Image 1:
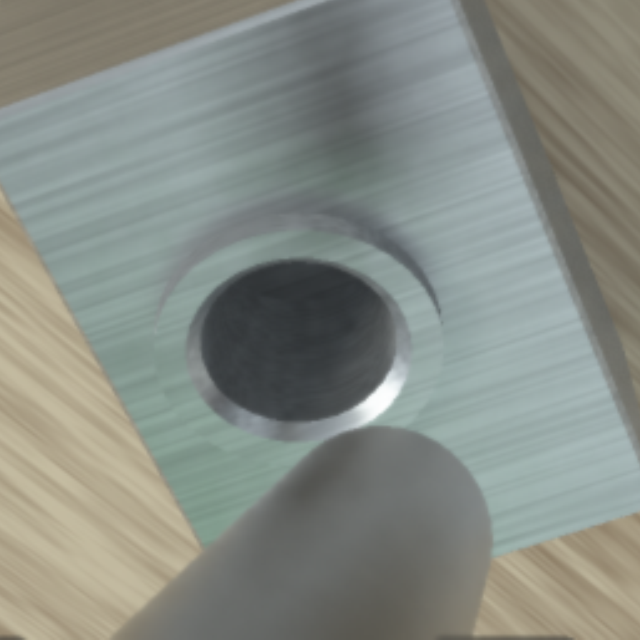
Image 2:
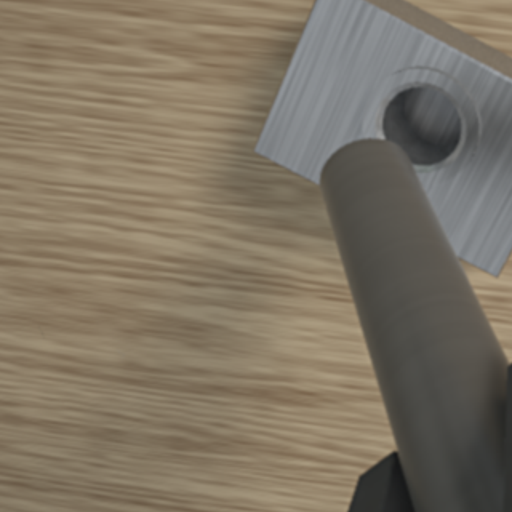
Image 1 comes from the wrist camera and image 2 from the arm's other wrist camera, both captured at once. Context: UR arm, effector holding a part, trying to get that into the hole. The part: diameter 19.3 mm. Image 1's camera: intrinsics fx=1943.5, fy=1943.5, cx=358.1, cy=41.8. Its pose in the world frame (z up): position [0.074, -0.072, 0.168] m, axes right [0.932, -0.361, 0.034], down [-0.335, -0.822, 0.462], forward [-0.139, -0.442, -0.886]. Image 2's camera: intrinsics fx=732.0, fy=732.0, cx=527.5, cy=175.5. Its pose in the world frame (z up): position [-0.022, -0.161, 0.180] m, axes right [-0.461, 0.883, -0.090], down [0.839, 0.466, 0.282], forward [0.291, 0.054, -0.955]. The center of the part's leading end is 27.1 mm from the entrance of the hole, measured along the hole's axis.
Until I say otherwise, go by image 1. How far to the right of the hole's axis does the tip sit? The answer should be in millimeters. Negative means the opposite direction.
6.9

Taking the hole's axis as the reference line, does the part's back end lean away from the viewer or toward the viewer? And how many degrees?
Toward, 32°

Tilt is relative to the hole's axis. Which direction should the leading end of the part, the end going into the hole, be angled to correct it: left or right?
left

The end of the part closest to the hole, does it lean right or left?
It leans right.

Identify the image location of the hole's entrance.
[299, 352]

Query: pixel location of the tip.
[381, 538]

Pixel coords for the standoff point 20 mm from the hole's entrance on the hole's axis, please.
[300, 486]

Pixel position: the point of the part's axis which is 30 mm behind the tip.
[338, 611]

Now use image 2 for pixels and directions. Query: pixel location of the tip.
[366, 178]

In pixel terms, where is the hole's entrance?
[420, 128]

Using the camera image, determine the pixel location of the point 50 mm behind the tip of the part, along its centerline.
[434, 351]

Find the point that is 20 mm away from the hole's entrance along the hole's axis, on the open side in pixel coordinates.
[398, 148]

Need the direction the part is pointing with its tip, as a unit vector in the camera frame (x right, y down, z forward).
[-0.38, -0.54, 0.75]

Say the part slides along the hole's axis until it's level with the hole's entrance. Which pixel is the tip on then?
[400, 146]

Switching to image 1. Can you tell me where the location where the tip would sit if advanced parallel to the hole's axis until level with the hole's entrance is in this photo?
[369, 350]
